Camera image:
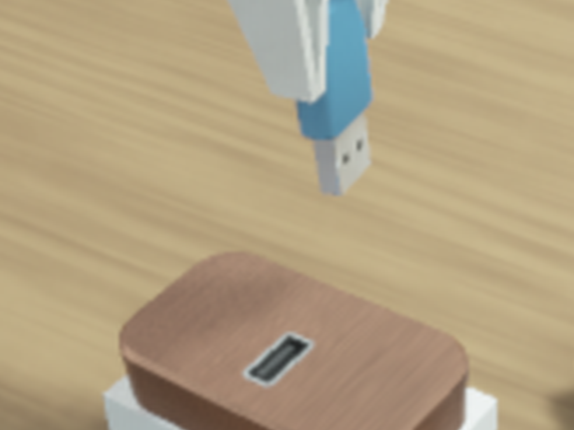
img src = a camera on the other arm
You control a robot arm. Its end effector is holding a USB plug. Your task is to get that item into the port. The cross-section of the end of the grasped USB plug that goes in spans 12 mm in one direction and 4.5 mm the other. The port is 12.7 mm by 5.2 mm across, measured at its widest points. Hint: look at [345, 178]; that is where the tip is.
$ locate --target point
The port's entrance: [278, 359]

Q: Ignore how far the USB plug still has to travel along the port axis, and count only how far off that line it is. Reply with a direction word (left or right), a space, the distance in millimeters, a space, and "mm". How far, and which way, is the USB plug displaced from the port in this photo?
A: right 16.1 mm
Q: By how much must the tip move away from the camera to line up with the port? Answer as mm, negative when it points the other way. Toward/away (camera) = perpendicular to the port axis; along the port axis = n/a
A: -23.1
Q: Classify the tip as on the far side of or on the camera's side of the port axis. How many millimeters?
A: 23.1 mm to the far side
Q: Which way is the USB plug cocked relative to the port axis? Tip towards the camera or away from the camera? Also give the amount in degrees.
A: 5° towards
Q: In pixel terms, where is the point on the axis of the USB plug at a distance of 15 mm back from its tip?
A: [335, 101]
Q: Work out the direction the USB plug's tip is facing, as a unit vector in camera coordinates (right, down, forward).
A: [0.14, 0.70, 0.70]
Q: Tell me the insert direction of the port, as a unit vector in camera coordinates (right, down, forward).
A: [0.09, 0.65, 0.76]
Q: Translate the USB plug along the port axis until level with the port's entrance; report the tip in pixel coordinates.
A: [353, 272]
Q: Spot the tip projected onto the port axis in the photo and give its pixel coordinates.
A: [264, 265]
